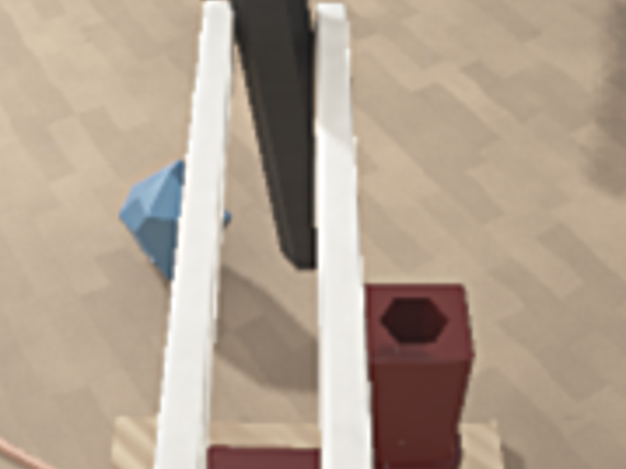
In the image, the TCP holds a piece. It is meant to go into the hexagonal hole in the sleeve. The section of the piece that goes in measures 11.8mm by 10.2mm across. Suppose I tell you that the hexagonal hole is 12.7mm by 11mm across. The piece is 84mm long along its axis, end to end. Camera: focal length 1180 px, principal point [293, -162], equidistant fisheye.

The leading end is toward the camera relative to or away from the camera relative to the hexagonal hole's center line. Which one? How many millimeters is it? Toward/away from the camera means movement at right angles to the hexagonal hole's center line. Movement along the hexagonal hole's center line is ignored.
2.4 mm away
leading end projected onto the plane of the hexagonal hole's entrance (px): [311, 300]

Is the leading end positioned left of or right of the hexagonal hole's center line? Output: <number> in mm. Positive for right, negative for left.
-18.4

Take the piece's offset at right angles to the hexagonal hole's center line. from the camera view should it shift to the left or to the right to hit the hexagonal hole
to the right
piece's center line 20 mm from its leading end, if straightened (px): [320, 165]
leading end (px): [315, 250]
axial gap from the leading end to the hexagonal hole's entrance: 13.3 mm
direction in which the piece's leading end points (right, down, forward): [0.14, 0.90, 0.42]

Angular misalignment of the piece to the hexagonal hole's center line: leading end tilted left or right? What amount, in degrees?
10 degrees right
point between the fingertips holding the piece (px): [275, 26]
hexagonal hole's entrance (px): [414, 320]
